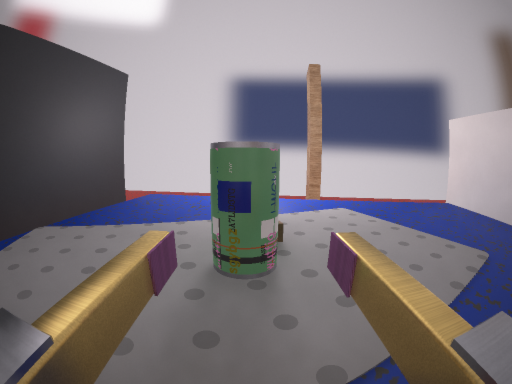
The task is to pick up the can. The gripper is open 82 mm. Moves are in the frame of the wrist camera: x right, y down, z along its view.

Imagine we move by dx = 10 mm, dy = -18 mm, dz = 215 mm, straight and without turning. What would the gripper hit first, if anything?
The can

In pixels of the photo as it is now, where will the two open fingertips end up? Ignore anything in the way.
(233, 200) and (289, 201)

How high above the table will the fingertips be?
47 mm

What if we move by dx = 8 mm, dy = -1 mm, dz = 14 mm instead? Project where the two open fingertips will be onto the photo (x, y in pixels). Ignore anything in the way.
(196, 241) and (333, 241)

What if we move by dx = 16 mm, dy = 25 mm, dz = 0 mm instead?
(206, 293) and (351, 289)

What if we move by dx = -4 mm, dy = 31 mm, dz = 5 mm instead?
(176, 295) and (316, 297)

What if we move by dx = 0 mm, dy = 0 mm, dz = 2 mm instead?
(177, 247) and (327, 248)

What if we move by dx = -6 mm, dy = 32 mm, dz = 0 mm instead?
(171, 301) and (315, 304)

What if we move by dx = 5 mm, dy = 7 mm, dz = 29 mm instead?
(198, 248) and (321, 248)

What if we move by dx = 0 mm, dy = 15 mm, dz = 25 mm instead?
(189, 262) and (316, 263)
